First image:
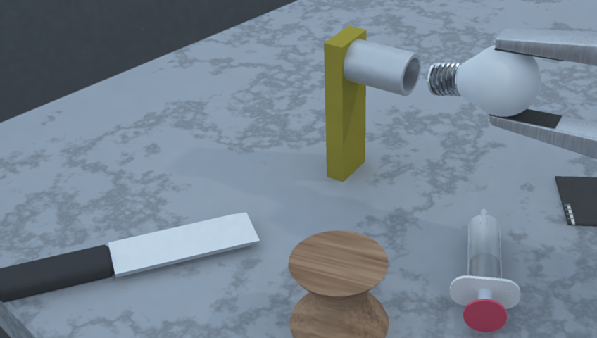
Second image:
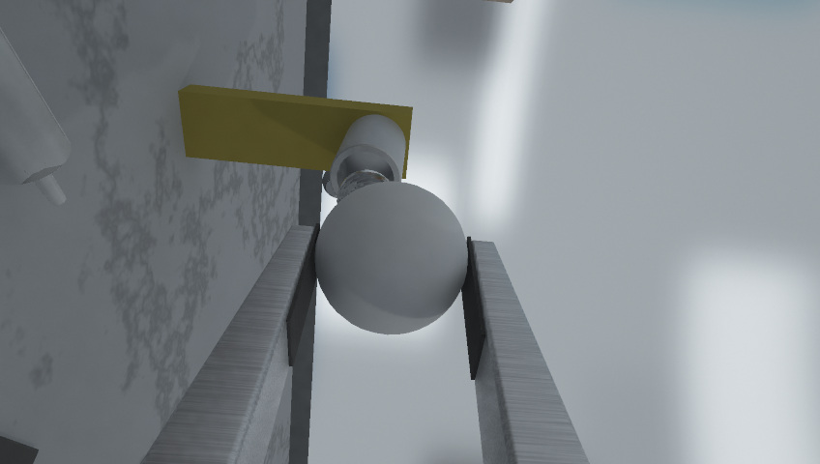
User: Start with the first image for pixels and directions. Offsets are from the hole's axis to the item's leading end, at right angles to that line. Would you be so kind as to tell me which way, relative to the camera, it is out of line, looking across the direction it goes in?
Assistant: Toward the camera
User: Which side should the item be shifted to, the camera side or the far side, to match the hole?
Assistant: The far side, 1 mm.
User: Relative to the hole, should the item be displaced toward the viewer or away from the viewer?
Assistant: Away from the viewer
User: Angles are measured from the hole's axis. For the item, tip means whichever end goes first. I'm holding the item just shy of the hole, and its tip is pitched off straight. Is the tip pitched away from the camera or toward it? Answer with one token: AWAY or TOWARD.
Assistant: AWAY
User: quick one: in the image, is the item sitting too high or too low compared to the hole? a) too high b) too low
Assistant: a
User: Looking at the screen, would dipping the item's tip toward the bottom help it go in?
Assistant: No
